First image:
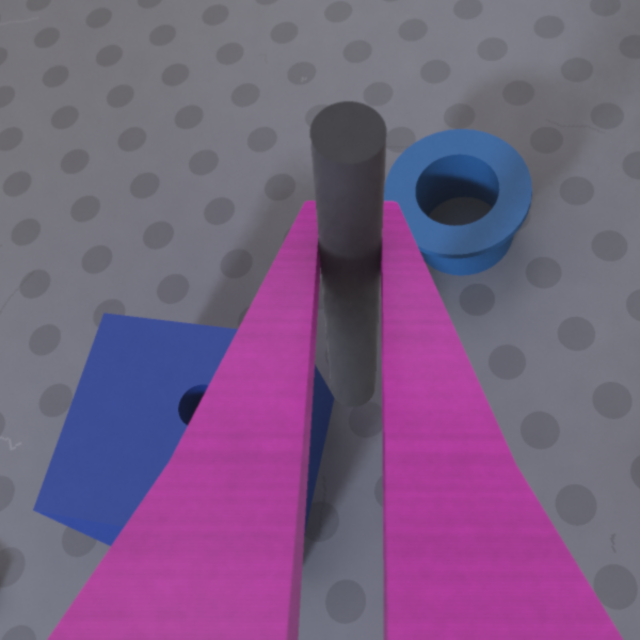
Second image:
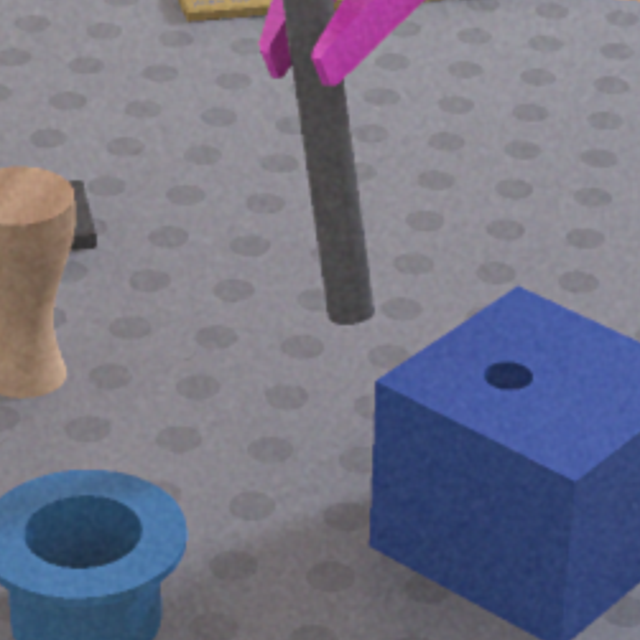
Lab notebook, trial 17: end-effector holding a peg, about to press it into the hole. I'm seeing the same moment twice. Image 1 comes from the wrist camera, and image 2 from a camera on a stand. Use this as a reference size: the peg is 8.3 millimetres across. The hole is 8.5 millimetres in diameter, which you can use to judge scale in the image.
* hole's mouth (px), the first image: (199, 405)
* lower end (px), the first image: (353, 385)
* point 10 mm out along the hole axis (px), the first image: (182, 388)
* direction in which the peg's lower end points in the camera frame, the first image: [-0.02, 0.50, 0.87]
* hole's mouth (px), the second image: (508, 375)
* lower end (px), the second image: (351, 313)
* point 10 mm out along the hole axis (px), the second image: (511, 327)
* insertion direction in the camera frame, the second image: [-0.06, 0.84, 0.54]
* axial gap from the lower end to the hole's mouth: 3 mm
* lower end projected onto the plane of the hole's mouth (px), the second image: (350, 327)
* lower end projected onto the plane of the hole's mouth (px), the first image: (355, 391)
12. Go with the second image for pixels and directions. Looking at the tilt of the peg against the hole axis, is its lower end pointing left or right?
right
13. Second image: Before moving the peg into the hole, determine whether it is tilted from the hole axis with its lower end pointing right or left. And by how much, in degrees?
right, 9°
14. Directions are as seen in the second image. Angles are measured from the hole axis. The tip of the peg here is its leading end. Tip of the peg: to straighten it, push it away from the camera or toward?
Away
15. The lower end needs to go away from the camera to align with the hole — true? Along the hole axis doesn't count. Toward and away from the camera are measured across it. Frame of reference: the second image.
no
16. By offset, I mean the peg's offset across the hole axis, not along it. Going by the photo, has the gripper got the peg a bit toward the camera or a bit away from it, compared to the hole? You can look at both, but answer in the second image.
A bit away from the camera, 12 mm.
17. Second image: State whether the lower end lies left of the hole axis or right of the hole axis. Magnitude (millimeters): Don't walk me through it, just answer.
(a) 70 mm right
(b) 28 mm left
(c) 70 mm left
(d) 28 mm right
b
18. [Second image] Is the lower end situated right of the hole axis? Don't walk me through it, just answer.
no
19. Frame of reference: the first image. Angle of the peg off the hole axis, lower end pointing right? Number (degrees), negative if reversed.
-10
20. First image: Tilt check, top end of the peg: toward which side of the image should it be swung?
Left
